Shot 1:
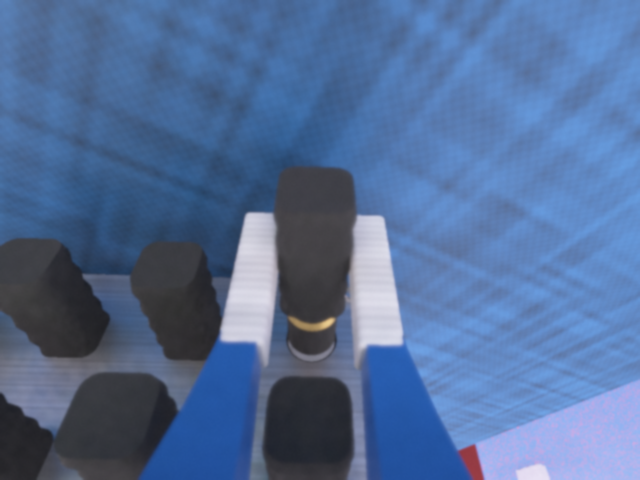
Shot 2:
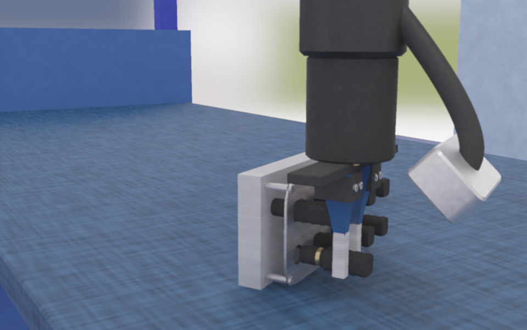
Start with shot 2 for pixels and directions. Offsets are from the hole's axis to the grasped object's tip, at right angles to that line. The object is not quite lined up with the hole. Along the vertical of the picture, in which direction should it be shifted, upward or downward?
Downward
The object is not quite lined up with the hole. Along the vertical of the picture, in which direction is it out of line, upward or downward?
Upward
